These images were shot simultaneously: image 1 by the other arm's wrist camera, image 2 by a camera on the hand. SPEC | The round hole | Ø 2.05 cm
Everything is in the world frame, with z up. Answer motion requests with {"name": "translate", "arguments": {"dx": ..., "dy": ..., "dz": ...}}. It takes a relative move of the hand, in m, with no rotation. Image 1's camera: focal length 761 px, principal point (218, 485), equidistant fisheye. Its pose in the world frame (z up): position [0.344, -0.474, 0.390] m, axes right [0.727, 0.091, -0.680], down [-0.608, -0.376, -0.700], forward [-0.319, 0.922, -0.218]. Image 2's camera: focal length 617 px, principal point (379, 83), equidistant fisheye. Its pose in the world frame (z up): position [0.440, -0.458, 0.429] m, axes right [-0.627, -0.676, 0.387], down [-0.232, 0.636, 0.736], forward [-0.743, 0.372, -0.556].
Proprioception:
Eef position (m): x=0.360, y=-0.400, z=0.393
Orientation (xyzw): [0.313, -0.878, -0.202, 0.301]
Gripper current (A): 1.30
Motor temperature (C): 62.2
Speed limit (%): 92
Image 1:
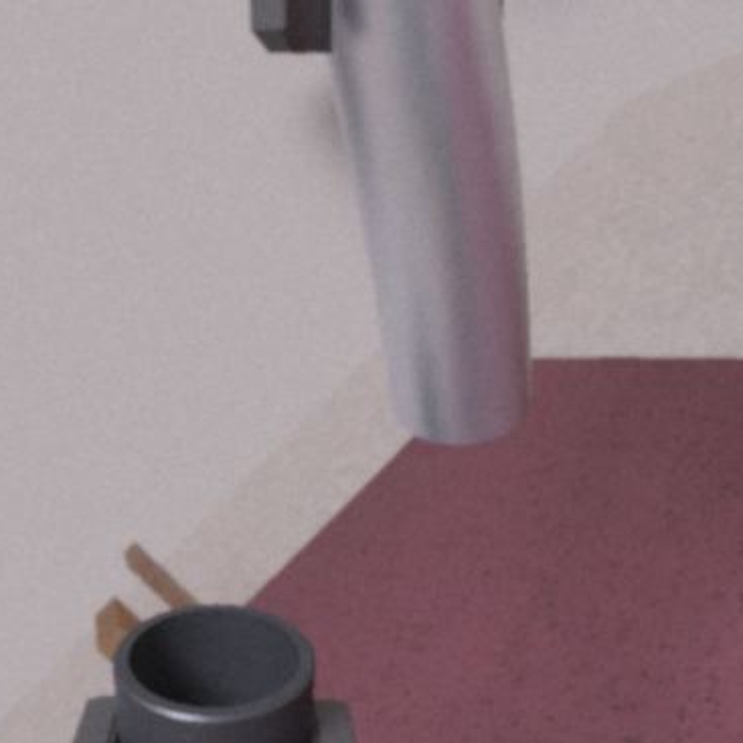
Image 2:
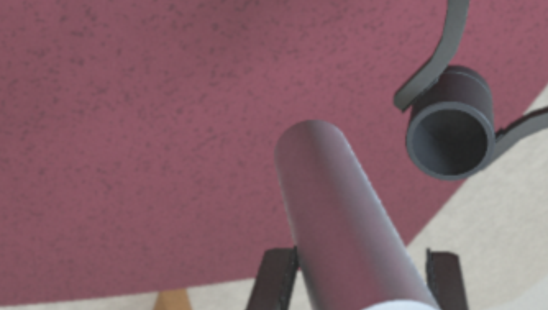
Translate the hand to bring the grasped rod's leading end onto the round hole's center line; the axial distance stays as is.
{"name": "translate", "arguments": {"dx": -0.021, "dy": -0.014, "dz": 0.020}}

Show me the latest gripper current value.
1.30 A

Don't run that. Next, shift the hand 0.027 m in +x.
{"name": "translate", "arguments": {"dx": 0.027, "dy": 0.000, "dz": 0.000}}
